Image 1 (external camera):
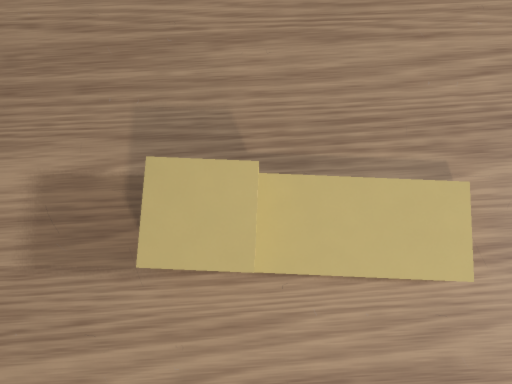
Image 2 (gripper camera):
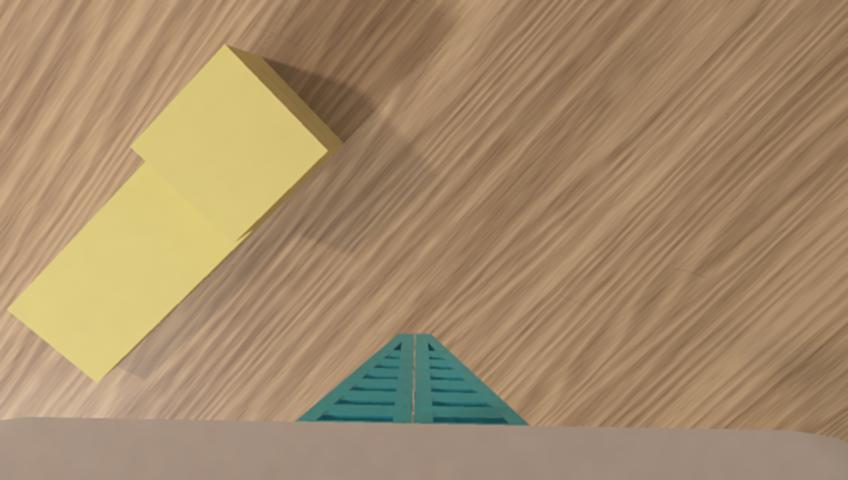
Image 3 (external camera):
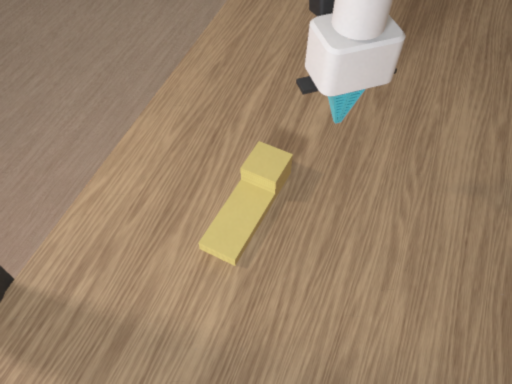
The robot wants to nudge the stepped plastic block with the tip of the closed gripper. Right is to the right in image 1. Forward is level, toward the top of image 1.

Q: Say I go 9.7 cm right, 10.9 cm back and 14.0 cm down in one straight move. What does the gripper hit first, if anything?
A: The stepped plastic block
